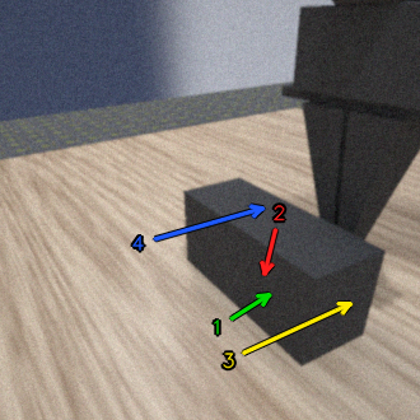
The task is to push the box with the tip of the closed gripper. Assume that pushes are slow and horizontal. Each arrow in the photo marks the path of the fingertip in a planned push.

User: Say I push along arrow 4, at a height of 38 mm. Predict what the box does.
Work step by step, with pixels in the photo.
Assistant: The push goes from (155, 238) to (262, 208).
In the photo, it goes mostly right.
The center of mass is at (265, 256). Projected to the push's height, it's at (266, 247).
The push's line passes above the center of mass.
Pushing right, above the center of mass, turns it clockwise.
Answer: It slides, and turns clockwise by about 45° (seen from above).
